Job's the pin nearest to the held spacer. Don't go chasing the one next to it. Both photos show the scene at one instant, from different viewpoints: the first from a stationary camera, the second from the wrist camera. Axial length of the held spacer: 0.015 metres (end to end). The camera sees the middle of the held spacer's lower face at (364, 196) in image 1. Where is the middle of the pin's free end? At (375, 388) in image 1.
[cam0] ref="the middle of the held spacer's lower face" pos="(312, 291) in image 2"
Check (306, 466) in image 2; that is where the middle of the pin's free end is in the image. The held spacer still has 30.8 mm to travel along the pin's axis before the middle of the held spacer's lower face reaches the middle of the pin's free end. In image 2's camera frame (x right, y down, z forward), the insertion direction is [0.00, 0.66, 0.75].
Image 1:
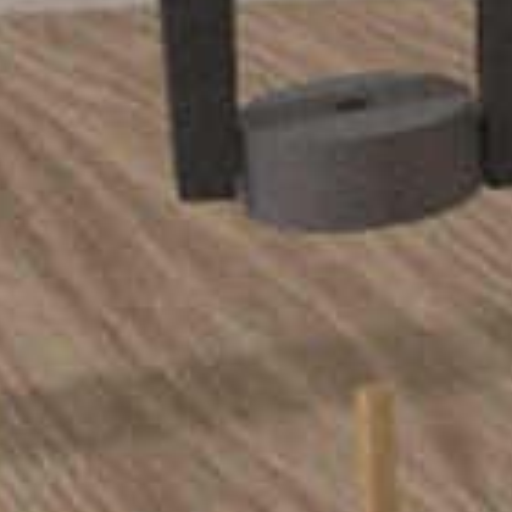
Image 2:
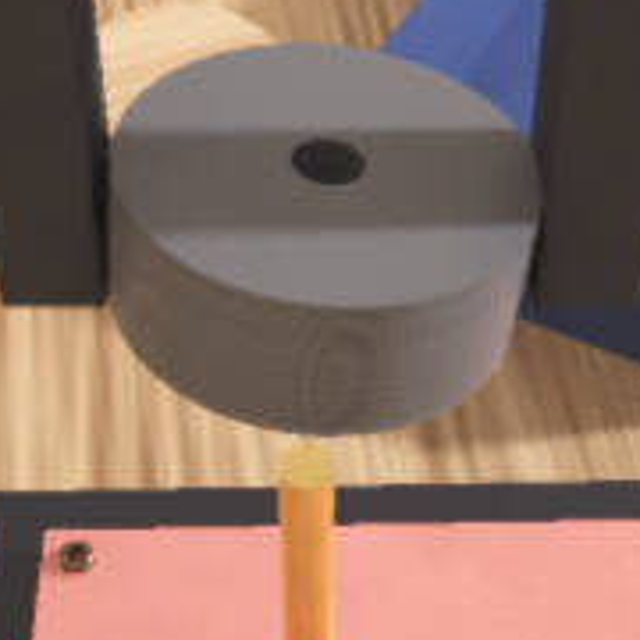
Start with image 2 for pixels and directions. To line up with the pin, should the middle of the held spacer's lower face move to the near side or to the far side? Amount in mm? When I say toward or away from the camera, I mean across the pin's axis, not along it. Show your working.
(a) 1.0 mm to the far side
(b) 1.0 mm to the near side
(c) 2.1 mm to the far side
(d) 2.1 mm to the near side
Image 2: bottom at (312, 291), pin at (306, 466)
Image 1: bottom at (364, 196), pin at (375, 388)
Let g be the gap along the axis, d the offset away from image 2's camera, and s the offset to the right in image 2
s ≈ 0.8 mm
In image 2 it looks 16.4 mm out along the axis: 0.59 g + 0.81 d = 16.4
In image 1 it looks 30.5 mm out along the axis: 0.98 g - 0.22 d - 0.02 s = 30.5
Solving: g = 30.7 mm, d = -2.1 mm
=> c

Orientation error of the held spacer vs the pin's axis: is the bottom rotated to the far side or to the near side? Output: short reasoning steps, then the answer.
If it were straight, the held spacer would be seen about 43° from end-on
It's seen about 49° from end-on
Its back end leans 49 - 43 = 6° to the far side, so its bottom points to the near side
=> near side

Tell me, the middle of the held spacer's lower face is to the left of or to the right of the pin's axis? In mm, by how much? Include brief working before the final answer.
Bottom at (312, 291), pin at (306, 466)
Gap along the axis ≈ 30.8 mm
Pushed straight on, it lands at (313, 482)
Its miss has a component of 7.2 px right
Scale that way ≈ 9.13 px/mm
Offset = 7.2 / 9.13 = 0.8 mm
=> right, 0.8 mm

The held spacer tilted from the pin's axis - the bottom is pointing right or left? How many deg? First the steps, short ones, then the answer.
Bottom at (312, 291)
10 mm back along its center line: (322, 207)
If it were straight, that would be at (311, 215)
The difference has a component of 10.8 px right
At about 11.16 px/mm, that's 10.8 / 11.16 = 1.0 mm
Its back end leans asin(1.0 / 10) = 6° that way, so its bottom points left
=> left, 6 degrees
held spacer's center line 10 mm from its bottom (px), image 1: (357, 136)
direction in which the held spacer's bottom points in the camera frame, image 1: [0.09, 0.95, 0.30]
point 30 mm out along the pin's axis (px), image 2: (303, 280)
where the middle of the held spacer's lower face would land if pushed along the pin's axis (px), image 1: (369, 386)
